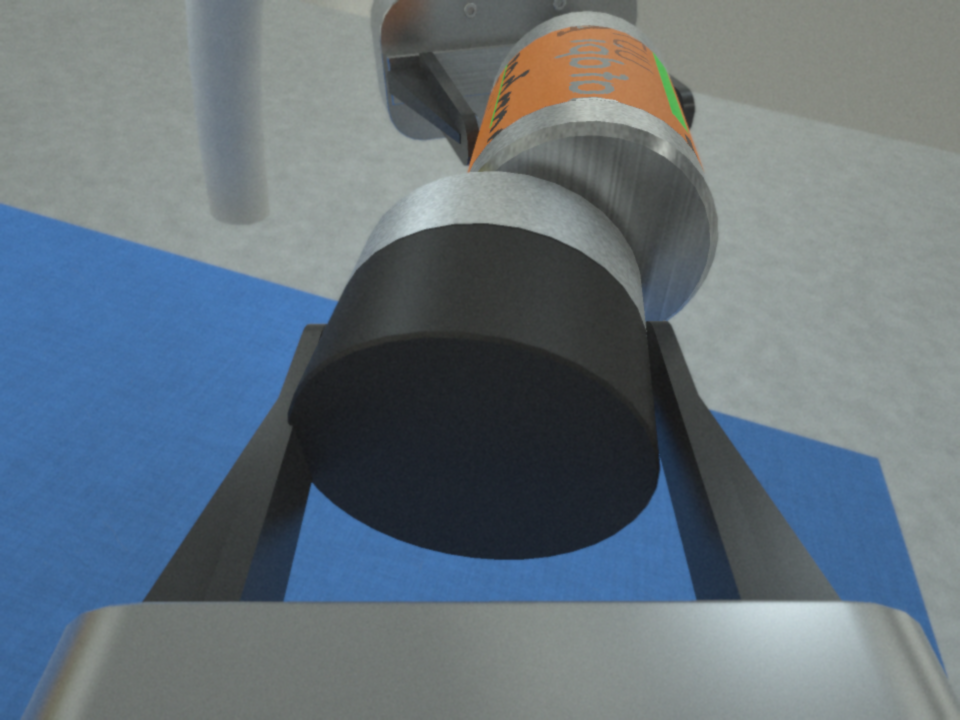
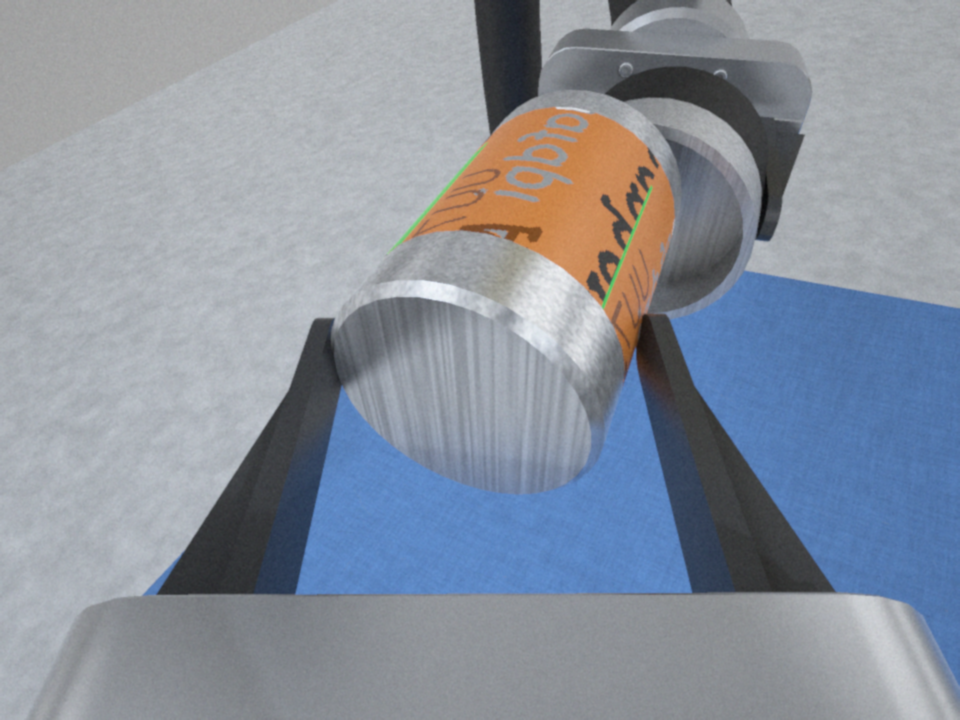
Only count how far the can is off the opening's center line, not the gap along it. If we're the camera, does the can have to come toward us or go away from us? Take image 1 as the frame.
away from us

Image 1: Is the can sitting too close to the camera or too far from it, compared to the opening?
Too close

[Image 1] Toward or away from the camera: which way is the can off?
Toward the camera

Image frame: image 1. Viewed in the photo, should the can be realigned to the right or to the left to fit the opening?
Left

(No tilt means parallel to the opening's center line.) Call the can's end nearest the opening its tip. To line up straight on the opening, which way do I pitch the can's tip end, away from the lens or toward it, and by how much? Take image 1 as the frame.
Away from the lens, 2°

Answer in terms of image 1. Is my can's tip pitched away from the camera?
No.

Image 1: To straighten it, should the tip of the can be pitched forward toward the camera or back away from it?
The tip should be pitched back away from the camera.
